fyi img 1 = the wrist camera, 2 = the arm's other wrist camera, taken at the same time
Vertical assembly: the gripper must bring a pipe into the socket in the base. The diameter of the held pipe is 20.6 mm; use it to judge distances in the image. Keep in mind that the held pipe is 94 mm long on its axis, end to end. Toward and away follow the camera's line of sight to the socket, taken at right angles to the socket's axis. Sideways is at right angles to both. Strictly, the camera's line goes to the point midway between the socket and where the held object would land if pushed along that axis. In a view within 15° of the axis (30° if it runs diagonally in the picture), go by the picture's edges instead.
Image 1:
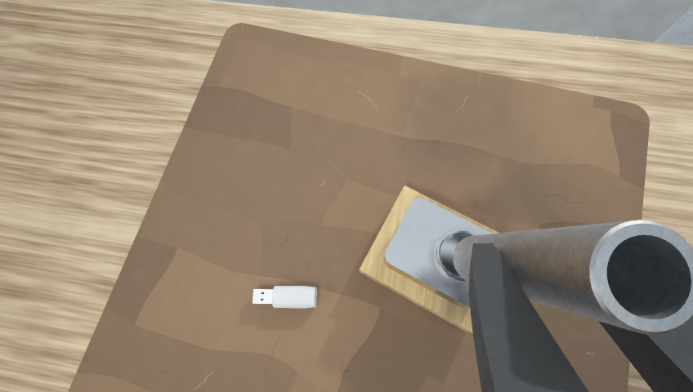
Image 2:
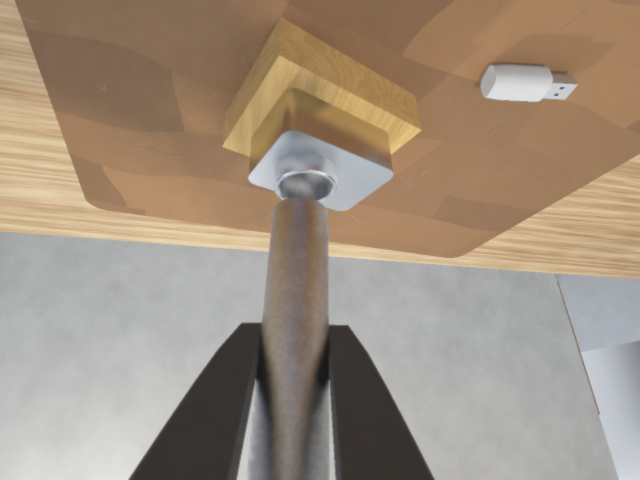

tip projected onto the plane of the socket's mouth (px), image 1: (468, 262)
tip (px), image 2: (300, 215)
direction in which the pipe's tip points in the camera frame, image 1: [0.02, 0.14, 0.99]
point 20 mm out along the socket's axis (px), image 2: (306, 234)
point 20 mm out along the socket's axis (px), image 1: (474, 248)
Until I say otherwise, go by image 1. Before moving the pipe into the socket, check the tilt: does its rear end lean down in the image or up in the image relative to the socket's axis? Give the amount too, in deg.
down, 8 degrees
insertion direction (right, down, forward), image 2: [-0.02, -0.90, 0.44]
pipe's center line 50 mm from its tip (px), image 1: (532, 264)
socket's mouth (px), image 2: (305, 189)
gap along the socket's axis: 14 mm
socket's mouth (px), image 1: (463, 254)
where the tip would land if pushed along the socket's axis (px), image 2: (300, 183)
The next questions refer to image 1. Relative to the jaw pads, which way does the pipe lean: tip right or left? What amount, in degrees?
0 degrees
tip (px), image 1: (476, 259)
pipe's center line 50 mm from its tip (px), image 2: (294, 348)
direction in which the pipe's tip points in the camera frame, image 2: [0.01, -0.83, 0.56]
